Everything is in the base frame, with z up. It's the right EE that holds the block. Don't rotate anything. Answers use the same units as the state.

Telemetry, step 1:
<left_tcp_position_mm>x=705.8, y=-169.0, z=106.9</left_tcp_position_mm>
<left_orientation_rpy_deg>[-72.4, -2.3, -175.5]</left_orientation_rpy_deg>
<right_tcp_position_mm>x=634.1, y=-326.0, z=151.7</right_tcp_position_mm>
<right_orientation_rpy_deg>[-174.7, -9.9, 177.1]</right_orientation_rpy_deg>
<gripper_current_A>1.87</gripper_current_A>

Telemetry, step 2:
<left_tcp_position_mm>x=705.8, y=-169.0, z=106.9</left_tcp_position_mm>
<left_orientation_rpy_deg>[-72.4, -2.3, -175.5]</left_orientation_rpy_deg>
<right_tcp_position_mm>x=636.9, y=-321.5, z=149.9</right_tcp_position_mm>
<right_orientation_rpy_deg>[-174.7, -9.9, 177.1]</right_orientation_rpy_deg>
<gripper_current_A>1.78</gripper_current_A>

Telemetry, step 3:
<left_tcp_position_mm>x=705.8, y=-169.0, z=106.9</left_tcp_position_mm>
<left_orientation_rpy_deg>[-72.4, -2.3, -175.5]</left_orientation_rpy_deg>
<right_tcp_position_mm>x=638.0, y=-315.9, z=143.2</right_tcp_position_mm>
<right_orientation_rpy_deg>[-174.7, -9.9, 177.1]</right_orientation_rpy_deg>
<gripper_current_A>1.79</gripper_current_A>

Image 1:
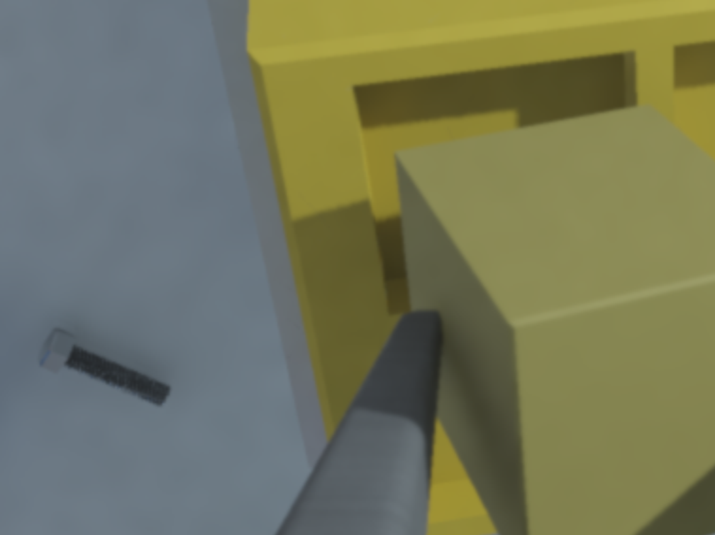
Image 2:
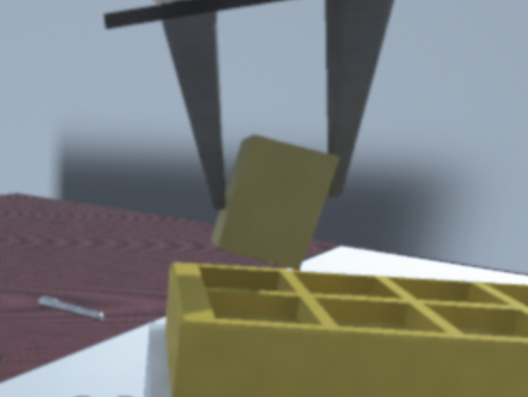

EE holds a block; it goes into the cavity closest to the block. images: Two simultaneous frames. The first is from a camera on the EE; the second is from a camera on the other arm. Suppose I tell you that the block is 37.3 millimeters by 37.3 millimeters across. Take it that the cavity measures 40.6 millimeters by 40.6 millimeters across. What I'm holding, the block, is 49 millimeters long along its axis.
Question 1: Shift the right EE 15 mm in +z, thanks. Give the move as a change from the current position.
x=0.0, y=0.0, z=15.0
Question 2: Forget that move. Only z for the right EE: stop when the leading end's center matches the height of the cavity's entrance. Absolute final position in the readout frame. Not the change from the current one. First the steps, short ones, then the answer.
Now at x=638.0, y=-315.9, z=143.2
Move by x=0.0, y=0.0, z=-11.7
x: 638.0 + 0.0 = 638.0
y: -315.9 + 0.0 = -315.9
z: 143.2 - 11.7 = 131.5
Final answer: x=638.0, y=-315.9, z=131.5
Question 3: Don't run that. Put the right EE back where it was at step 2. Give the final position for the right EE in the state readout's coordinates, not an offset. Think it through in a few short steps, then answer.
Now at x=638.0, y=-315.9, z=143.2
Move by x=-1.1, y=-5.6, z=6.7
x: 638.0 - 1.1 = 636.9
y: -315.9 - 5.6 = -321.5
z: 143.2 + 6.7 = 149.9
Final answer: x=636.9, y=-321.5, z=149.9
